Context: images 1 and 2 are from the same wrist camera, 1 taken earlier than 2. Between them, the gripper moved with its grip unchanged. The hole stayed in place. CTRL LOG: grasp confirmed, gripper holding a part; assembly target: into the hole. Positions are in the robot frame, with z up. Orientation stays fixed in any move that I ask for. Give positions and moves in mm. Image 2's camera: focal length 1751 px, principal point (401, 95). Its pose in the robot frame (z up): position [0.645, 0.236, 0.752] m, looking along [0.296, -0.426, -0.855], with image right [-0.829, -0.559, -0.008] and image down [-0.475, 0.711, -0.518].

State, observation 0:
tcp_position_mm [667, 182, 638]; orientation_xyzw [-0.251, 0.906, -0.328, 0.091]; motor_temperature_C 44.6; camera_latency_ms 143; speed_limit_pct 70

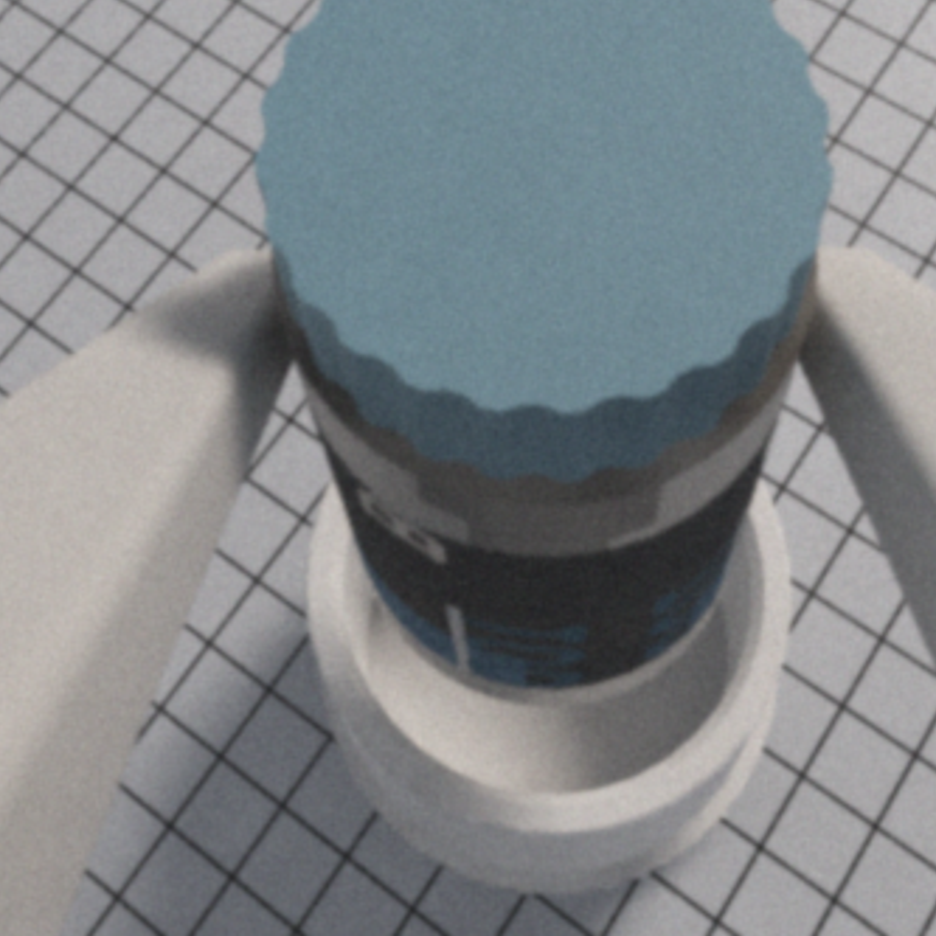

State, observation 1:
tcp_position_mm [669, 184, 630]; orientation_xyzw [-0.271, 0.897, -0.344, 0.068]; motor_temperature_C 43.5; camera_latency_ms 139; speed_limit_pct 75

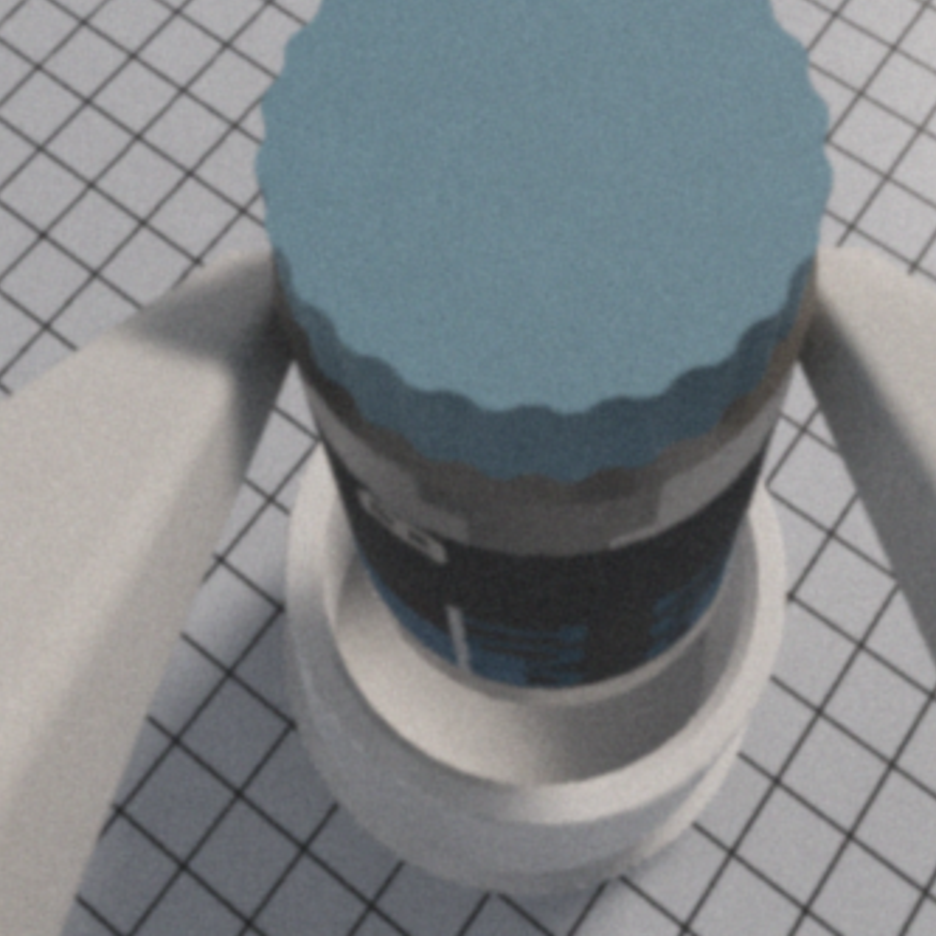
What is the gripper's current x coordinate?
669
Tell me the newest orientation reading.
[-0.271, 0.897, -0.344, 0.068]
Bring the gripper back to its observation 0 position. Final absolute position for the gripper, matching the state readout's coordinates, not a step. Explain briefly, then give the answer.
Now at [669, 184, 630]
Move by [-2, -2, 8]
x: 669 - 2 = 667
y: 184 - 2 = 182
z: 630 + 8 = 638
Answer: [667, 182, 638]
